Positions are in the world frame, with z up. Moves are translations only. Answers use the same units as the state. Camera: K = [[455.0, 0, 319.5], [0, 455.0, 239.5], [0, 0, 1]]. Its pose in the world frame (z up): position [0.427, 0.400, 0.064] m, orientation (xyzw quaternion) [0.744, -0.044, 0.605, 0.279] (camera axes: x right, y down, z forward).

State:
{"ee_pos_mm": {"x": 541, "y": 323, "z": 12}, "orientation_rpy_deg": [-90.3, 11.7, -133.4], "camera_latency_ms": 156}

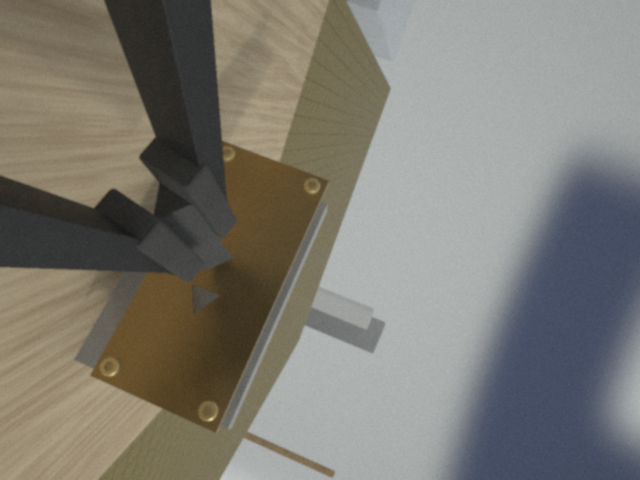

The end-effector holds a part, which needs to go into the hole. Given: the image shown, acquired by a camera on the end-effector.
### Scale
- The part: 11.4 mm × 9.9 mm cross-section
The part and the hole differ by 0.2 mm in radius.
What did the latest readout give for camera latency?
156 ms

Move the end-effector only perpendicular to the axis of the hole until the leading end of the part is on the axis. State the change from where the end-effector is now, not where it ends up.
{"x": -11, "y": -10, "z": 0}
